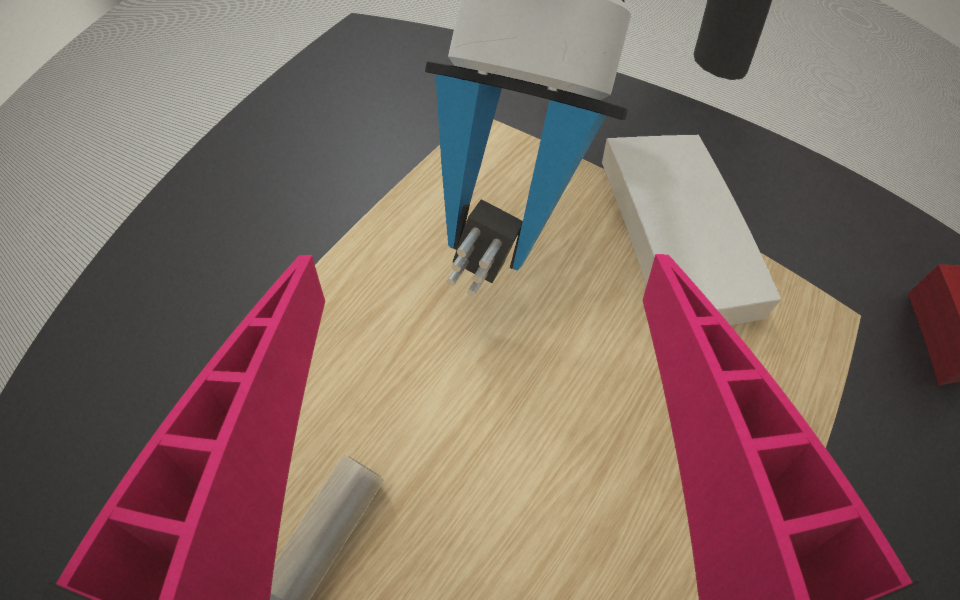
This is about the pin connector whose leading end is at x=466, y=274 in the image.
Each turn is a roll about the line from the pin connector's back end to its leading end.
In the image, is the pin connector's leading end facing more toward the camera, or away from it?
Toward
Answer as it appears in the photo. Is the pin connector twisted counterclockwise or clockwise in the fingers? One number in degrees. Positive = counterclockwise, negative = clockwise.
-14
